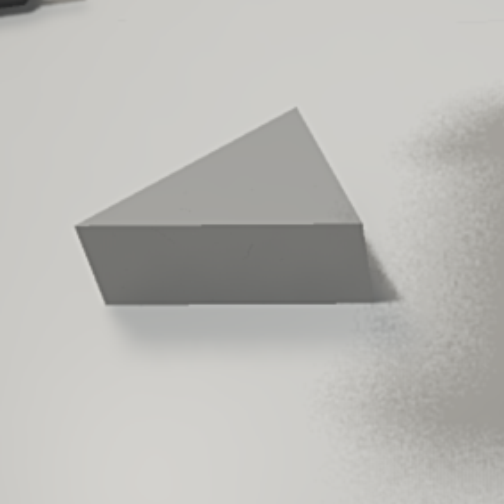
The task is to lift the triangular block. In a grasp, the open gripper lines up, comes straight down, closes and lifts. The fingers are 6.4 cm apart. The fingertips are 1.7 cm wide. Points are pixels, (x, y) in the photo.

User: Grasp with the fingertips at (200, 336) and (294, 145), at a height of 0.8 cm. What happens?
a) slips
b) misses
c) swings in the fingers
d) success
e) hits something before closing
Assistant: d
